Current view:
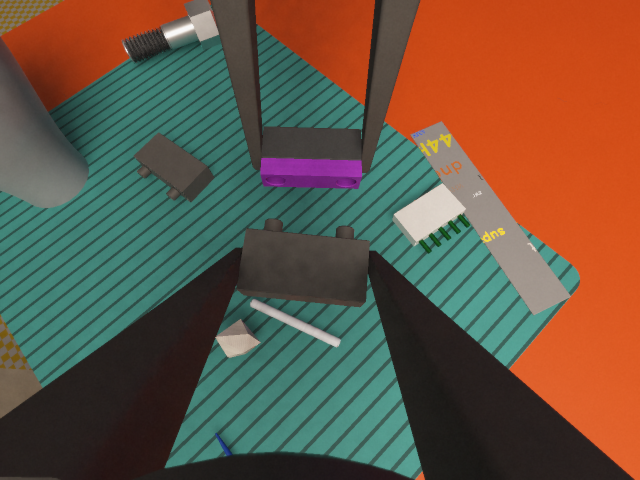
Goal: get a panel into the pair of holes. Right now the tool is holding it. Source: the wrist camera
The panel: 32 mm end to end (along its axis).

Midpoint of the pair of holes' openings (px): (311, 181)
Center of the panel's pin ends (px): (309, 224)
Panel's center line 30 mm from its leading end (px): (302, 293)
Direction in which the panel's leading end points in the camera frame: [0.10, -0.95, 0.30]
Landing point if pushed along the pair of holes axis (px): (310, 185)
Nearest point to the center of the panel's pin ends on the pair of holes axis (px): (310, 222)
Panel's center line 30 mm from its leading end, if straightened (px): (308, 293)

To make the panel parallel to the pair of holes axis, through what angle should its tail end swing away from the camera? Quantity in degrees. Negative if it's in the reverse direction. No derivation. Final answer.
0

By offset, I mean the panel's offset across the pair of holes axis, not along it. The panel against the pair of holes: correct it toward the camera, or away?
toward the camera

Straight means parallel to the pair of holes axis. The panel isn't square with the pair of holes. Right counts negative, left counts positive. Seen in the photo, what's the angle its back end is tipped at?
5°

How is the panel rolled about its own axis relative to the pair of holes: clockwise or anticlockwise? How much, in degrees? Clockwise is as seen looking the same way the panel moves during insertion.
0°

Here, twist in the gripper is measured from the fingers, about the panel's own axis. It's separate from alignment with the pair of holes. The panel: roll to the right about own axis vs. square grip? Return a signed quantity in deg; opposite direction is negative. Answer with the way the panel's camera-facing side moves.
0
